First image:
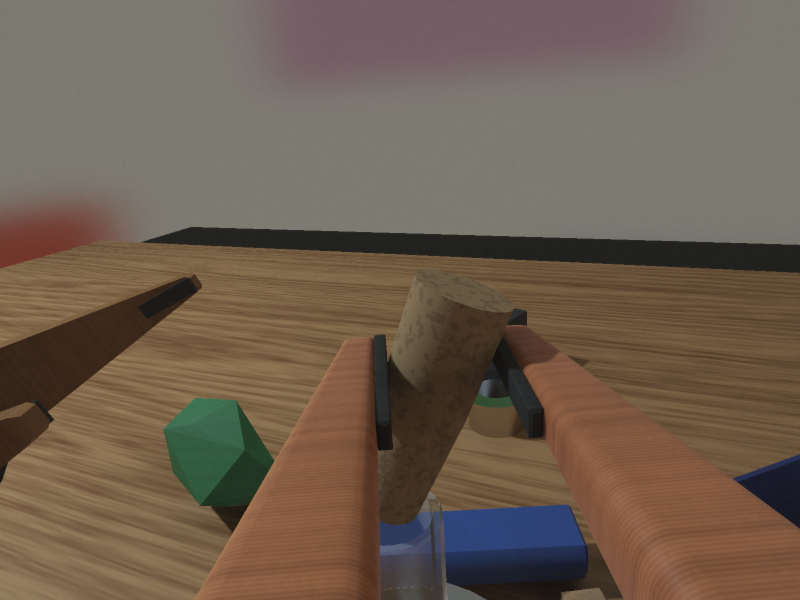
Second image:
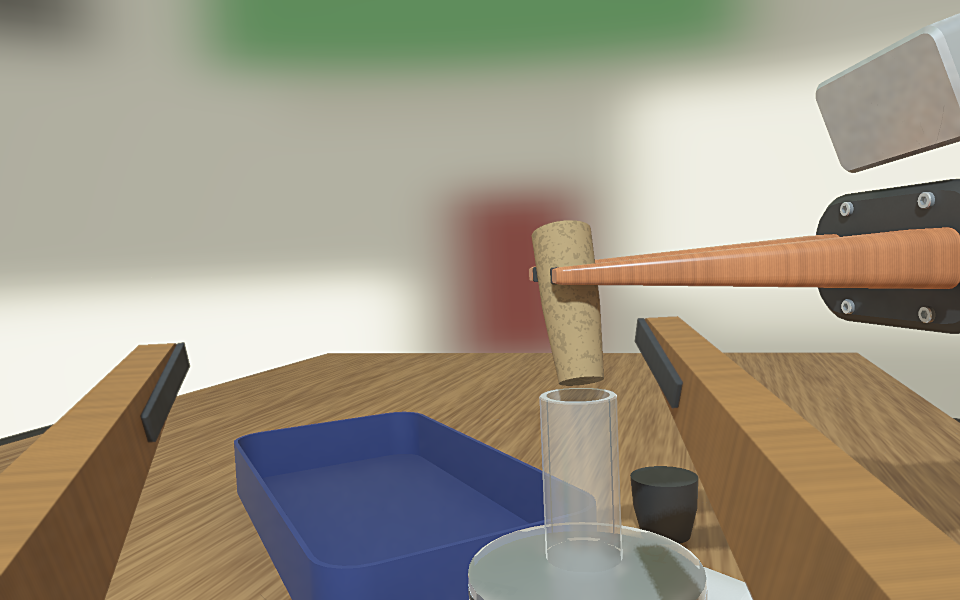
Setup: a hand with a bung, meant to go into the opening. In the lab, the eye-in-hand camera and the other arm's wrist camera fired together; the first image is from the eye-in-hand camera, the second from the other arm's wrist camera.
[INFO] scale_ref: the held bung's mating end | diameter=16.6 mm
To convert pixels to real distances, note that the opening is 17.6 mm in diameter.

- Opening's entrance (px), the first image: x=388, y=513
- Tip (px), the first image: x=387, y=501
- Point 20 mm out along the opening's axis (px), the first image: x=380, y=424
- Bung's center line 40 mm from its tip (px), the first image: x=455, y=314
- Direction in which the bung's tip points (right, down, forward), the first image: [-0.30, 0.91, 0.30]
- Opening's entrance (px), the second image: x=577, y=394
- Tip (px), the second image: x=581, y=381
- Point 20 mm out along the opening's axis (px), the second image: x=575, y=323
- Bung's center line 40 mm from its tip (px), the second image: x=563, y=247
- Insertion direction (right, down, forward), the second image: [0.05, 1.00, 0.06]
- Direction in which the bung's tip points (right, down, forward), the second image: [0.09, 0.95, -0.30]
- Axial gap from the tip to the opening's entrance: 4 mm
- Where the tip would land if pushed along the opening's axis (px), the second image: x=581, y=394
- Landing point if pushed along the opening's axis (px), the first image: x=388, y=517
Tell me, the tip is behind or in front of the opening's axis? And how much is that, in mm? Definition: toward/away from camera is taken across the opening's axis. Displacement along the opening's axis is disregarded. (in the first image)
In front, 1 mm
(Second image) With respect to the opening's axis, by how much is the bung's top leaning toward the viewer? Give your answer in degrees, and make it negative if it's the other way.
-20.6
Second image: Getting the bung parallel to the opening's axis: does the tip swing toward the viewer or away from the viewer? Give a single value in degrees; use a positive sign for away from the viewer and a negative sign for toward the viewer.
+20.6
